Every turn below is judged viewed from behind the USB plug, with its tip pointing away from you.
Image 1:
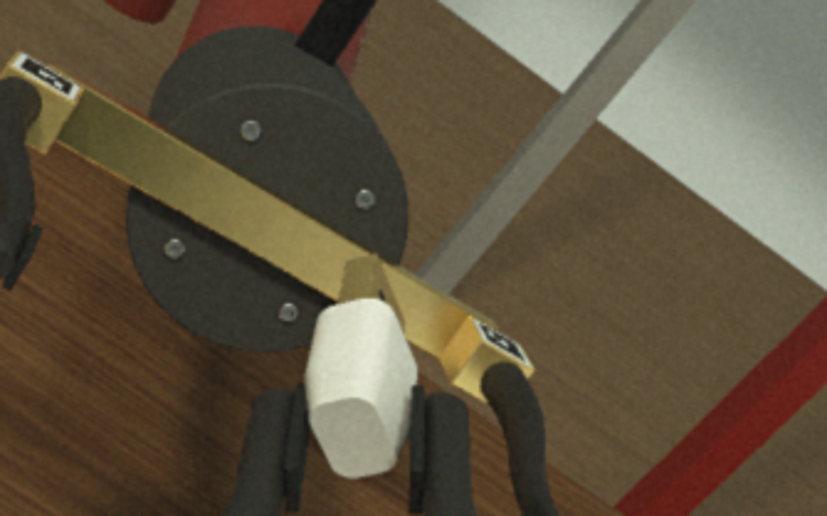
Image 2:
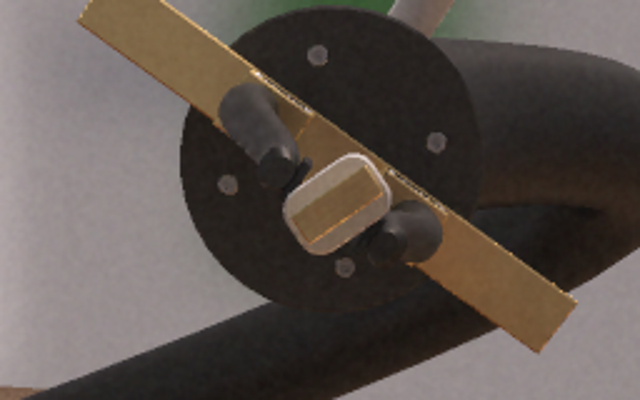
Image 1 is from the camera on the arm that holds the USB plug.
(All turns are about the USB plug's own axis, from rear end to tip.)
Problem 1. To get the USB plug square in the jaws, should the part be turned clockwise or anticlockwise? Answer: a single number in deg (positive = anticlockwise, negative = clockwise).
-20
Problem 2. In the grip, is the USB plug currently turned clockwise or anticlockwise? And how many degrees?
20 deg anticlockwise
